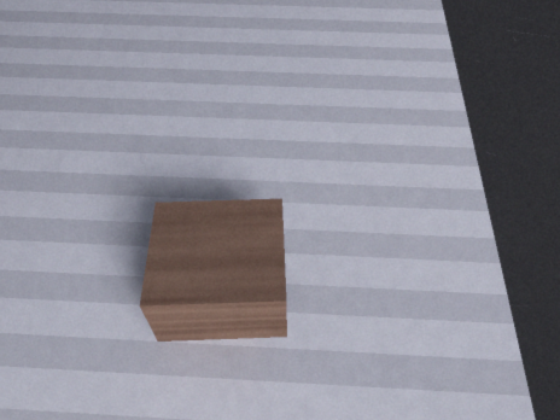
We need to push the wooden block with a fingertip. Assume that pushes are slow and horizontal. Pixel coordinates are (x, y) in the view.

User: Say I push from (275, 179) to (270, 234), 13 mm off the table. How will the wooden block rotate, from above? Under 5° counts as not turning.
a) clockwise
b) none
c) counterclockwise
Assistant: a
